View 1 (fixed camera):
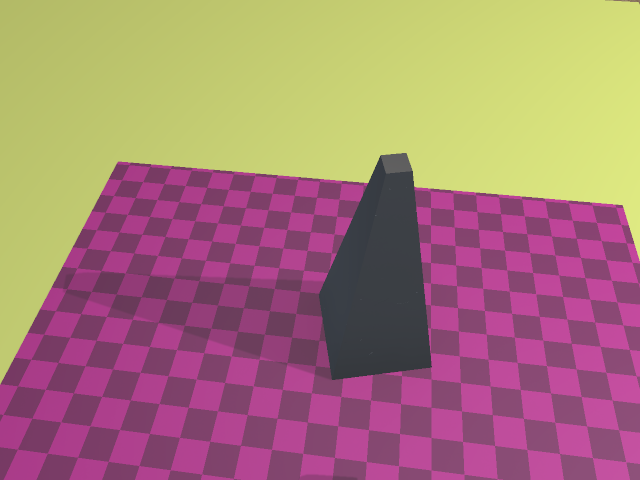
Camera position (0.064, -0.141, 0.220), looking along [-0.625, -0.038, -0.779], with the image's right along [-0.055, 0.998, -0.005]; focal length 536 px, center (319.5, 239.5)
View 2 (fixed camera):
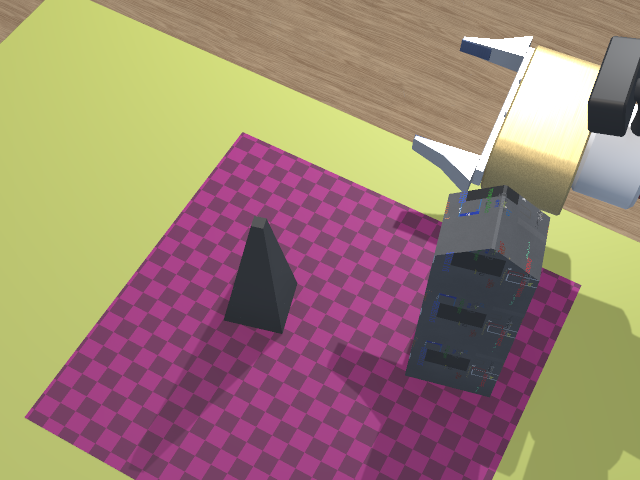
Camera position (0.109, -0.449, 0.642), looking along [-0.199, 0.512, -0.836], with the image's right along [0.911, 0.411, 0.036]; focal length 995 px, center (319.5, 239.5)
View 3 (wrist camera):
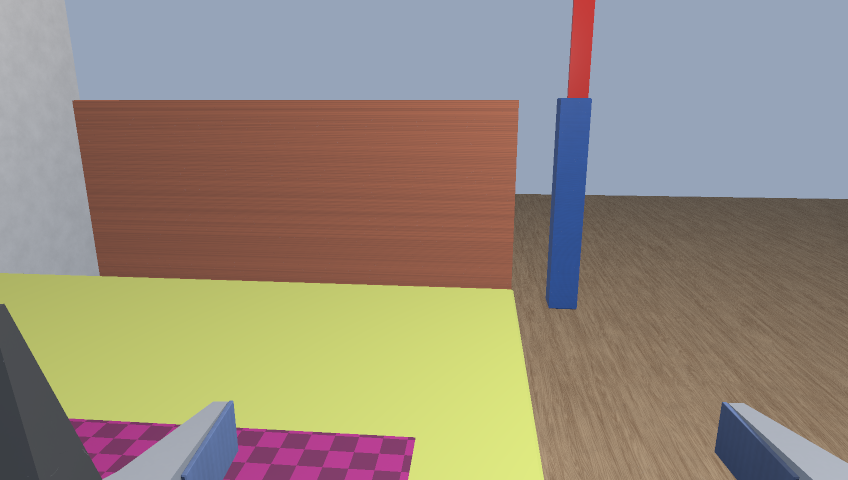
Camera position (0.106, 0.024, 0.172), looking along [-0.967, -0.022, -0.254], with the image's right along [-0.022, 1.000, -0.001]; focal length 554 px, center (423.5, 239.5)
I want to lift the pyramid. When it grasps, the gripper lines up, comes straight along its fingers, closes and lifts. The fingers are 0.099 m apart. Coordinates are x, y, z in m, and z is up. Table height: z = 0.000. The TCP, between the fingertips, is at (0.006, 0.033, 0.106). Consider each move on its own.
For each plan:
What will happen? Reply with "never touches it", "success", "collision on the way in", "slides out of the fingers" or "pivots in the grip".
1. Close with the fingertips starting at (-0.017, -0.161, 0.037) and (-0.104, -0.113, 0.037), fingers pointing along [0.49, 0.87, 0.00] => slides out of the fingers
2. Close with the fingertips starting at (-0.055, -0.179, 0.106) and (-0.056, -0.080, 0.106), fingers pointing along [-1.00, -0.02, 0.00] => collision on the way in
